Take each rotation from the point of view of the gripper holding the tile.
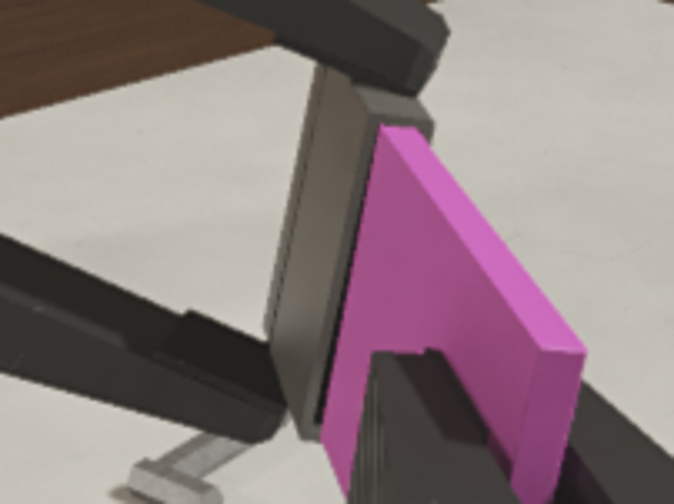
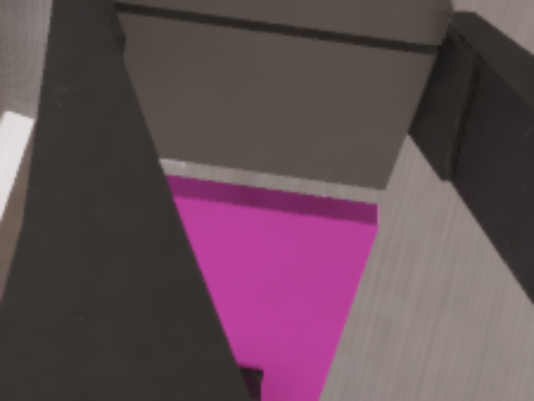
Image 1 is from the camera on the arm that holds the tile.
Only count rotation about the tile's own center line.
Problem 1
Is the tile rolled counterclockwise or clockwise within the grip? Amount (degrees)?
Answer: Clockwise, 1 deg
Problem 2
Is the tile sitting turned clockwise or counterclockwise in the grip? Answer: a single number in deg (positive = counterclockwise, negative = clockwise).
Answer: -1
